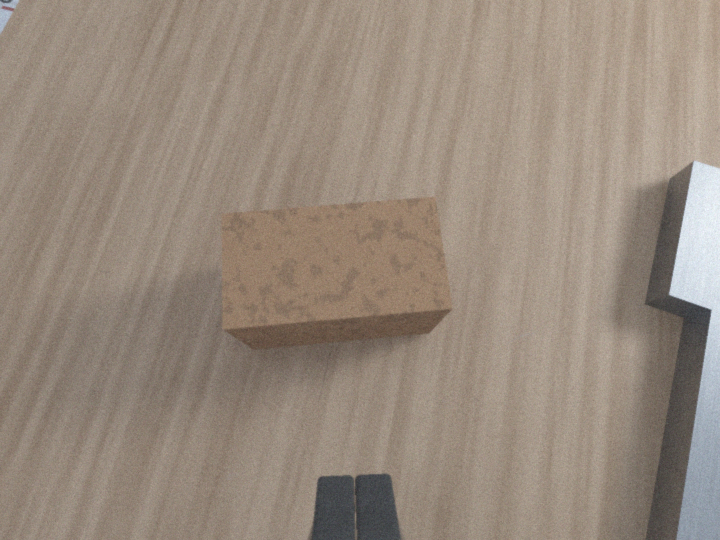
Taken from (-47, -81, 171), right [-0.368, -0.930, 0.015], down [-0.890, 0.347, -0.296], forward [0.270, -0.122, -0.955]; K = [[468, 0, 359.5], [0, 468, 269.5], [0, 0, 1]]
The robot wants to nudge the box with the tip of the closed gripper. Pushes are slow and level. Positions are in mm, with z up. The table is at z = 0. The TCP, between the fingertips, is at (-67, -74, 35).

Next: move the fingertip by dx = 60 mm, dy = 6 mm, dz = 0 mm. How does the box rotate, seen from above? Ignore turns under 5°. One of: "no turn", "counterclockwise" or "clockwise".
clockwise

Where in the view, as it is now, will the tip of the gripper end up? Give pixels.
(261, 300)

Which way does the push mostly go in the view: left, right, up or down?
up

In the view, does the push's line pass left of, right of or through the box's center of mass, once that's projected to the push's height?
Left of it
